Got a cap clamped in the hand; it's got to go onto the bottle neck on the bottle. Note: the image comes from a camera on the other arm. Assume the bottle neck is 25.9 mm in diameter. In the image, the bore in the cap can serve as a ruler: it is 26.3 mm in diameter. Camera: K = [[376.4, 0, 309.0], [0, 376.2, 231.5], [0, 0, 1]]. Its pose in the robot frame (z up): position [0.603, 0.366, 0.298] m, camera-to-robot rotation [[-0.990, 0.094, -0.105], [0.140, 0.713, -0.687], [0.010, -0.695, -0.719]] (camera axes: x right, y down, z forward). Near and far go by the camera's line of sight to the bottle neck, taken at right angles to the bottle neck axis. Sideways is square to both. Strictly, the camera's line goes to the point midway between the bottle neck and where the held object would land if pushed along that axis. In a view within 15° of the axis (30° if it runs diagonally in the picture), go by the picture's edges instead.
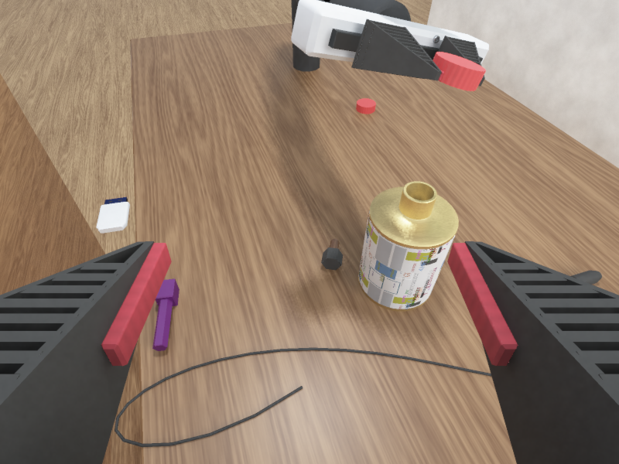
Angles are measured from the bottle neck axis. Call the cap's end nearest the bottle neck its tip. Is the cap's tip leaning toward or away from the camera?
It's leaning toward the camera.
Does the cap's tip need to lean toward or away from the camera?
It needs to lean away from the camera.
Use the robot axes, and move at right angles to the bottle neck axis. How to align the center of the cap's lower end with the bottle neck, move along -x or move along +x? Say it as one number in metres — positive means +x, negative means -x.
0.000
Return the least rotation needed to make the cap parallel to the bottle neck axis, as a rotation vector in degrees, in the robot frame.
[-5, 15, 0]
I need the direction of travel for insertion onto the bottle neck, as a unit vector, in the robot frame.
[0.00, 0.00, -1.00]
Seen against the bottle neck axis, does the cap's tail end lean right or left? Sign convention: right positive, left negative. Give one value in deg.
10
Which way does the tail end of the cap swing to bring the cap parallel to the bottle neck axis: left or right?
left
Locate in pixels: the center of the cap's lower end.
(451, 80)
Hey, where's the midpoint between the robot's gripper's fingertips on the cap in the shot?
(460, 79)
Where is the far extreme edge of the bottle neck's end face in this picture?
(422, 182)
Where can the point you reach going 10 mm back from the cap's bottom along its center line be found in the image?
(459, 63)
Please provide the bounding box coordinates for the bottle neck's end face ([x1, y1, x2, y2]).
[403, 181, 436, 202]
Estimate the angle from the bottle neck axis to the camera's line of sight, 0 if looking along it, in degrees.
52°
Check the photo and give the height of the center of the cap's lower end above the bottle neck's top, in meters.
0.086 m
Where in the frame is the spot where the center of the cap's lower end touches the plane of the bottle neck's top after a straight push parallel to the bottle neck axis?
(419, 191)
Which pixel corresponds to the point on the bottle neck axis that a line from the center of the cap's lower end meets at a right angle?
(451, 80)
